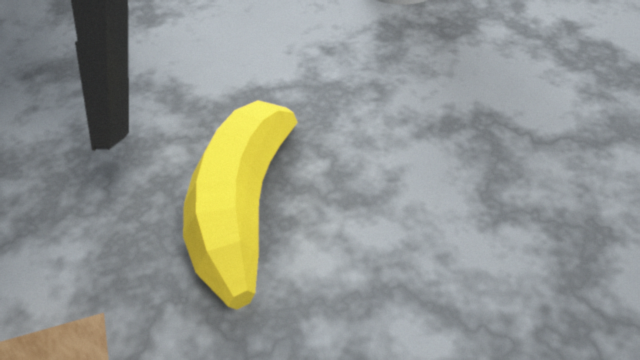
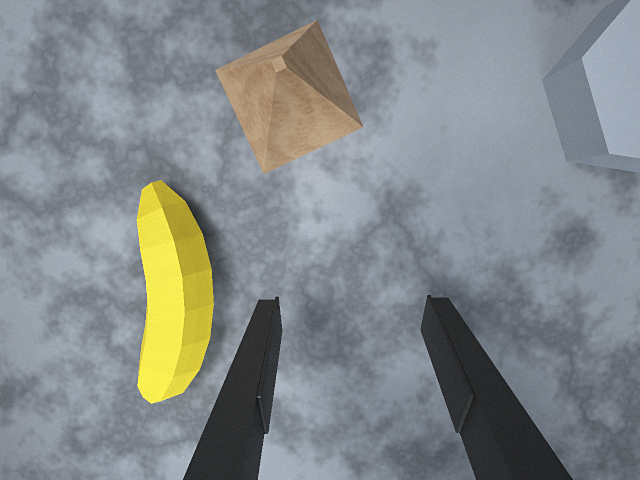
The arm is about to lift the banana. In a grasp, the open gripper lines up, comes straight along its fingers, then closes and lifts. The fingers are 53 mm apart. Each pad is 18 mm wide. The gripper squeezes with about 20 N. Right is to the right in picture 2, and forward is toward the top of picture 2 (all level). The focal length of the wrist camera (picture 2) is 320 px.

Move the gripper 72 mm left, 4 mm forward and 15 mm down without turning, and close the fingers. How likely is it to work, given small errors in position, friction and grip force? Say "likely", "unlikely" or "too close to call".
likely

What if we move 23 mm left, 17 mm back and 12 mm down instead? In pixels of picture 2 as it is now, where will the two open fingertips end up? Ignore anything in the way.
(229, 344) and (357, 343)

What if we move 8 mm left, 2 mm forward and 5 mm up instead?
(255, 312) and (404, 310)
